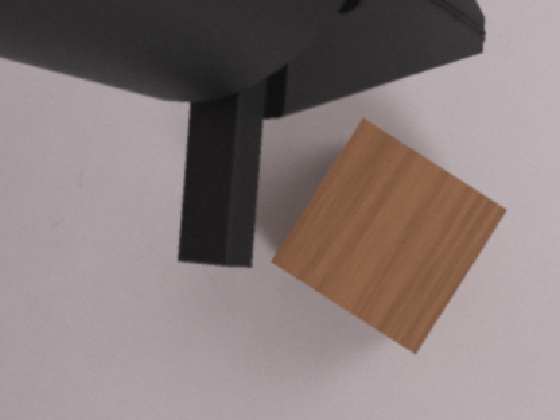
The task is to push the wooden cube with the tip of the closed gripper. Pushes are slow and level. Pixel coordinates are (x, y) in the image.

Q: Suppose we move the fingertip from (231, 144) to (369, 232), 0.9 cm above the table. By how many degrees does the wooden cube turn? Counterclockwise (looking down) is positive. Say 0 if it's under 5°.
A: 0

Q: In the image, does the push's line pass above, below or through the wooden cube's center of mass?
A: Through it
